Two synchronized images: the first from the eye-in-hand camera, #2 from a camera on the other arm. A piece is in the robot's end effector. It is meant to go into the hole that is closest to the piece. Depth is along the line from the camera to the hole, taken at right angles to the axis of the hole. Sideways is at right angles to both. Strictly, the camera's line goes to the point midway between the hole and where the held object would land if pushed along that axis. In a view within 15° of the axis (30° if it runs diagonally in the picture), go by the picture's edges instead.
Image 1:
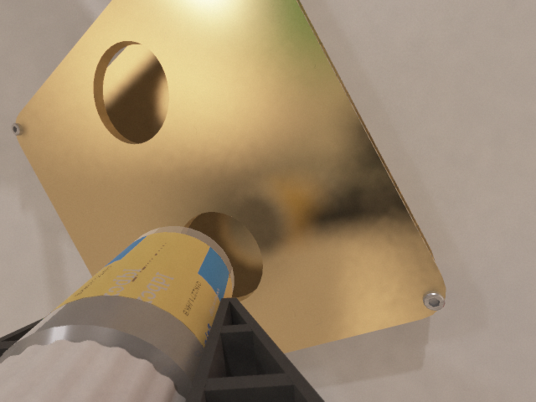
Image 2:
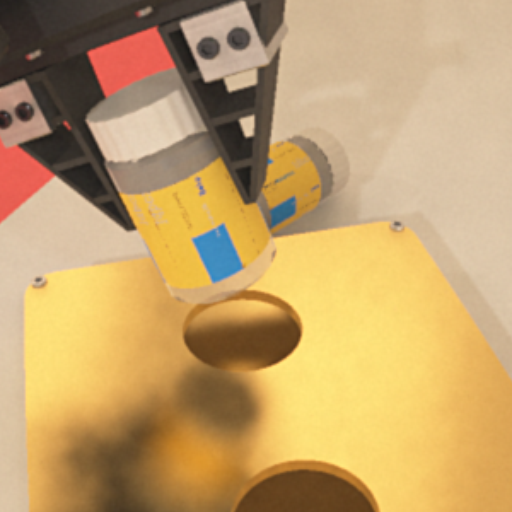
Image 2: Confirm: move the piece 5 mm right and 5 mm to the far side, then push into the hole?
Not yet. Tilt the piece's back end 20 deg right and 8 deg to the near side, pivoting on its leading end. Then make that move, and guide it straight in.
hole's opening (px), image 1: (218, 258)
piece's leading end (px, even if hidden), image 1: (179, 276)
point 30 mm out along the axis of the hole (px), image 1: (169, 295)
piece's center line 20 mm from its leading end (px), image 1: (156, 315)
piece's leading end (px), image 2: (224, 272)
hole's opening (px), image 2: (242, 328)
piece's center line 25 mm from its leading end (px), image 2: (191, 202)
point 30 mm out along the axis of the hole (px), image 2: (240, 256)
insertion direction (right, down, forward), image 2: [0.04, 0.79, 0.61]
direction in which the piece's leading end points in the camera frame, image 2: [0.38, 0.81, 0.46]
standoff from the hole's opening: 28 mm
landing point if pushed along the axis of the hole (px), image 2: (227, 339)
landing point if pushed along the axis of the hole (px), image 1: (224, 245)
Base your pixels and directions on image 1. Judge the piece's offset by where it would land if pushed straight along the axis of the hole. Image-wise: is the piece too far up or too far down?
Too far up
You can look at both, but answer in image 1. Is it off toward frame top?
Yes
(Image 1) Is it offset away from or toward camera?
Toward
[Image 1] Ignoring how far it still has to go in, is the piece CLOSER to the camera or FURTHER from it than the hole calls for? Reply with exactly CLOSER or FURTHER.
CLOSER
